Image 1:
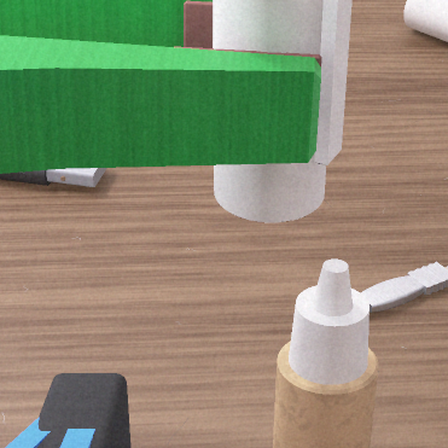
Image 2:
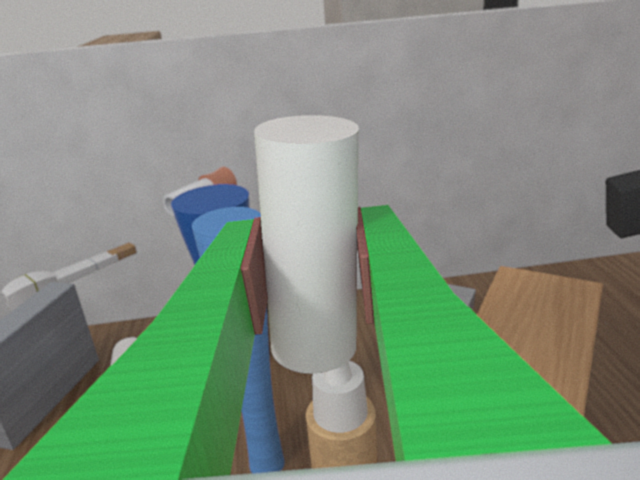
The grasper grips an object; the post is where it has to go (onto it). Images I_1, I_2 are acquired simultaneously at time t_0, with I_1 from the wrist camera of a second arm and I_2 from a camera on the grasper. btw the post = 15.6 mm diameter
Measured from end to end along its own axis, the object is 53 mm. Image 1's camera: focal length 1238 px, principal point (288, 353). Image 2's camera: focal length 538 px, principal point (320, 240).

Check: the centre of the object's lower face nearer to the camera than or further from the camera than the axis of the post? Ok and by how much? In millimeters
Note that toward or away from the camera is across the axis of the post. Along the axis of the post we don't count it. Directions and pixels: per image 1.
4.6 mm further

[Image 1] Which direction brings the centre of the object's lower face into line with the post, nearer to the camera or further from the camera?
nearer

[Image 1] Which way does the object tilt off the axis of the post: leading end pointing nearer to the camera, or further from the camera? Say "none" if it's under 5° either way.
none

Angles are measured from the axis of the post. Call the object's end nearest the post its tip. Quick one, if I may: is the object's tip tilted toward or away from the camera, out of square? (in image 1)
Away

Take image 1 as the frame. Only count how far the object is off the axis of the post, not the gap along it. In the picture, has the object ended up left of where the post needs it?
Yes
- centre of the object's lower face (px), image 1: (269, 192)
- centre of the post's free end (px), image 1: (335, 265)
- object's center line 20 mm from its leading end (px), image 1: (272, 94)
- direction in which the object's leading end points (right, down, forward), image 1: [-0.03, 0.77, 0.64]
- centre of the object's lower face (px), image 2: (313, 345)
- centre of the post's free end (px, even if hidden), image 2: (336, 350)
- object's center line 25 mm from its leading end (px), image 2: (310, 253)
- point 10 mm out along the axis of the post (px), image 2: (333, 319)
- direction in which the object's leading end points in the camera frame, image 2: [0.02, 0.89, 0.45]
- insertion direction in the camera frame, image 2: [0.07, 0.89, 0.45]
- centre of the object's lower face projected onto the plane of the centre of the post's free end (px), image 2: (317, 384)
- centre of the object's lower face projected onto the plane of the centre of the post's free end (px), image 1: (267, 248)

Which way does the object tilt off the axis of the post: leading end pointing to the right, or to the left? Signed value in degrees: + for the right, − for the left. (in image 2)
-3

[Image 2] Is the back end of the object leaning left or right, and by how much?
Right, 3°
